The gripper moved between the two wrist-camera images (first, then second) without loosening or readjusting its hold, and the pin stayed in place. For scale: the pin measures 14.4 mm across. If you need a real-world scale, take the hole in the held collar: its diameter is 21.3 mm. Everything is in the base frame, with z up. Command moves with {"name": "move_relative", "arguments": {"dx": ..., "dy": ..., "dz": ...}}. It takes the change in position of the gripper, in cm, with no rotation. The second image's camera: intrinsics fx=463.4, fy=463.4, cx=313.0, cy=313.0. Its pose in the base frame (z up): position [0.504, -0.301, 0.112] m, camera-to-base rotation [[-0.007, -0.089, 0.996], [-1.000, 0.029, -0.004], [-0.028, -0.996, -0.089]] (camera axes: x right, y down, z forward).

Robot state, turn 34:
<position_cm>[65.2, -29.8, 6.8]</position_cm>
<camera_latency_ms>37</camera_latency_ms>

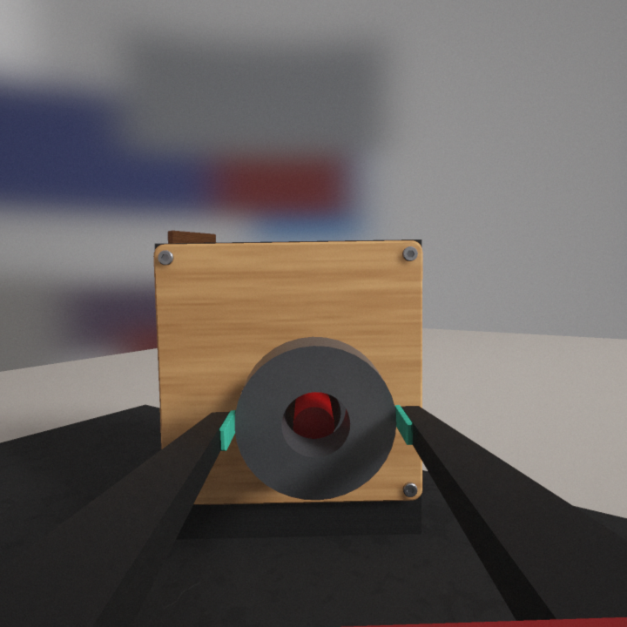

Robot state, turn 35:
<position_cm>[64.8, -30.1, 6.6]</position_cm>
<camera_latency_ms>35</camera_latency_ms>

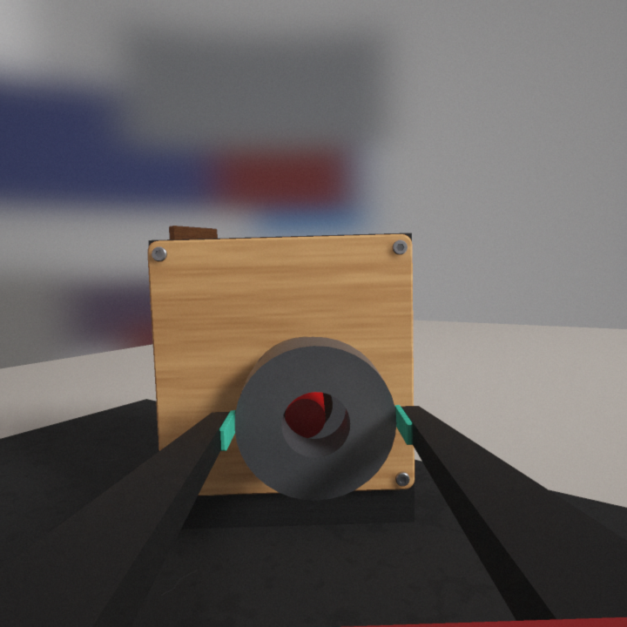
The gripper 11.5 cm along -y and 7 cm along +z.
{"name": "move_relative", "arguments": {"dx": 0.0, "dy": -11.5, "dz": 7.0}}
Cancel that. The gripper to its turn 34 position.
{"name": "move_relative", "arguments": {"dx": 0.4, "dy": 0.3, "dz": 0.2}}
